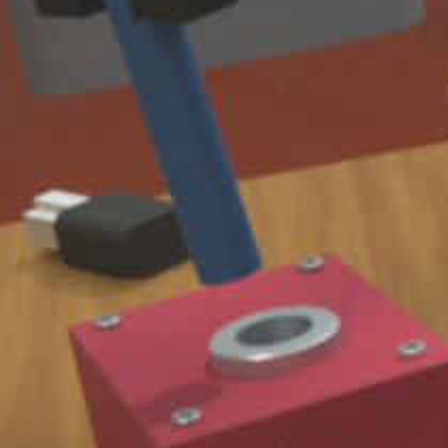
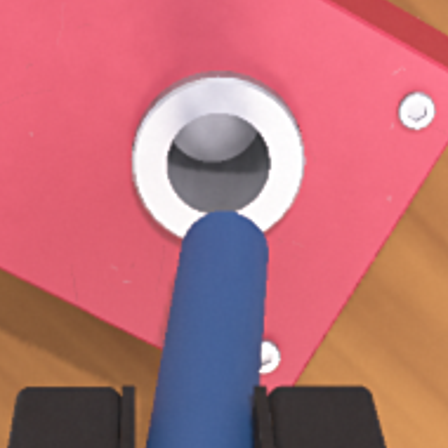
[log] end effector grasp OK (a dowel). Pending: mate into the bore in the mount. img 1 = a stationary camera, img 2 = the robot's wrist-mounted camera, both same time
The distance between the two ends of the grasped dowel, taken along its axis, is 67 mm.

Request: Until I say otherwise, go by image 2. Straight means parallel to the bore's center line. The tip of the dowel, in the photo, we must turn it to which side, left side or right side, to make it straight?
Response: left
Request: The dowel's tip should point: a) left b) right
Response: a
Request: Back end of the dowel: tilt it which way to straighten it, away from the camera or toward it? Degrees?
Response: Toward the camera, 2.9°
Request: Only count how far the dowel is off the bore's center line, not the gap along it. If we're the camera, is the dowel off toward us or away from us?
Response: away from us
